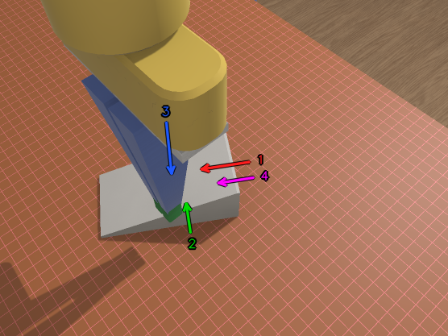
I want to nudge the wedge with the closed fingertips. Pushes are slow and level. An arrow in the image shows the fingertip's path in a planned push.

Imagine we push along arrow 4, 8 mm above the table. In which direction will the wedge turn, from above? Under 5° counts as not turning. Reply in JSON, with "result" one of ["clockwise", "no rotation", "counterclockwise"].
{"result": "no rotation"}
